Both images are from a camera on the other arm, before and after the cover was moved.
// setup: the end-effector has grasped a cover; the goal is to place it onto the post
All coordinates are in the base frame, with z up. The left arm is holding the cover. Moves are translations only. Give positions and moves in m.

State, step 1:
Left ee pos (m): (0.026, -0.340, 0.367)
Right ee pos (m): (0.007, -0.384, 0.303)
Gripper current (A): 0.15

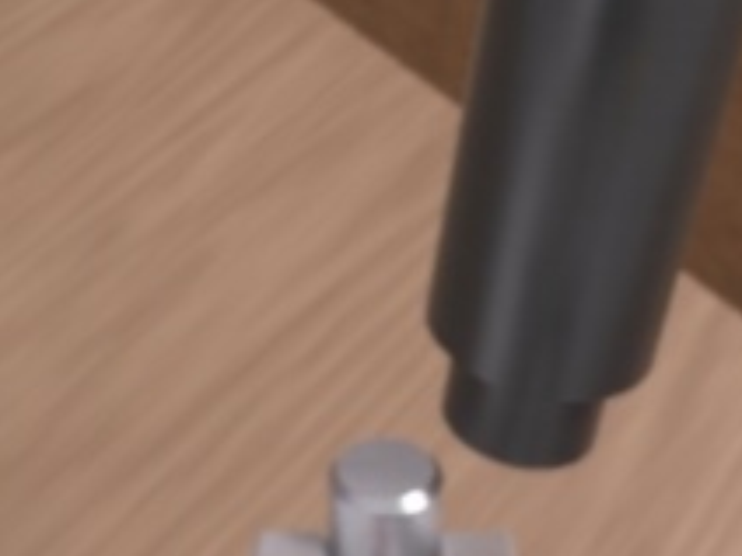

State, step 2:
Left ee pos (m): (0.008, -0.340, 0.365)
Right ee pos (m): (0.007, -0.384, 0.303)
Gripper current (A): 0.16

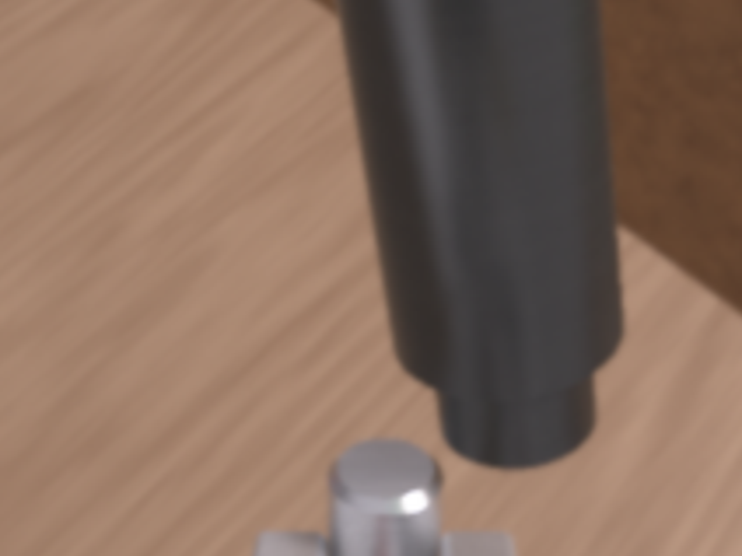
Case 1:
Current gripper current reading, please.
0.16 A

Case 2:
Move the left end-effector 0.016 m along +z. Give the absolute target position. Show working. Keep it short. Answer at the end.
Now at (0.008, -0.340, 0.365)
Move by (0.000, 0.000, 0.016)
x: 0.008 + 0.000 = 0.008
y: -0.340 + 0.000 = -0.340
z: 0.365 + 0.016 = 0.381
=> (0.008, -0.340, 0.381)

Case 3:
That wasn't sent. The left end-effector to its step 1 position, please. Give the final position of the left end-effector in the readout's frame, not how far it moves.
(0.026, -0.340, 0.367)
